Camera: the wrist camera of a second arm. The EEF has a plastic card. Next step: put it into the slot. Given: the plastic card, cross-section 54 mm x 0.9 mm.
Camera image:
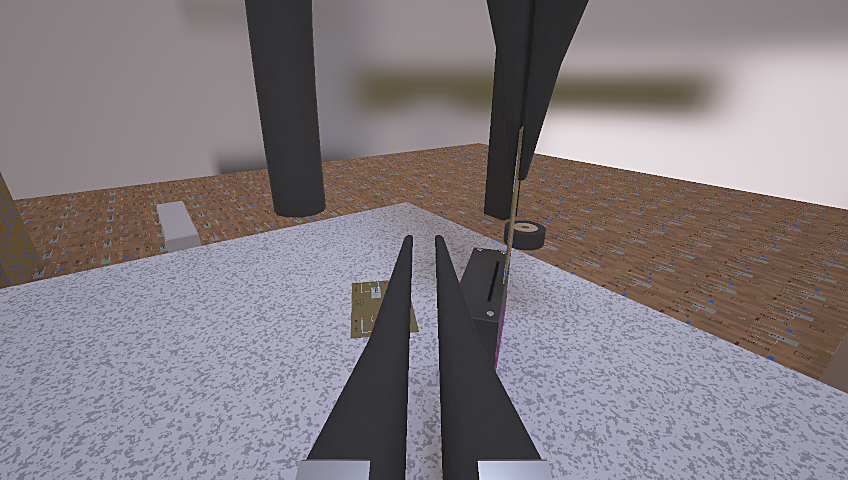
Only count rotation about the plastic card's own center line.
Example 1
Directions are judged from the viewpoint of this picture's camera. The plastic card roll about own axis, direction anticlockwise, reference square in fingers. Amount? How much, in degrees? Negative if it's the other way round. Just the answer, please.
11
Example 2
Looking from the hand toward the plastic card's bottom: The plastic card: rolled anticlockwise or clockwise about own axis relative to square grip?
Anticlockwise
